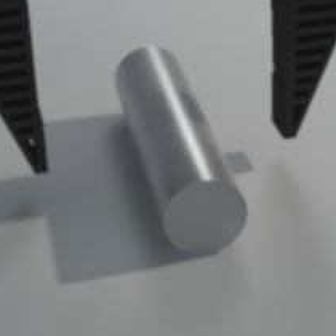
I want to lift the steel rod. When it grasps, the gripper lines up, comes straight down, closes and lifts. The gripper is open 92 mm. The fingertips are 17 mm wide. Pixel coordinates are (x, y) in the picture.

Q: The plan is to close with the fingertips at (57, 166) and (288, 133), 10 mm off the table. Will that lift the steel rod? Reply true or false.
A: true
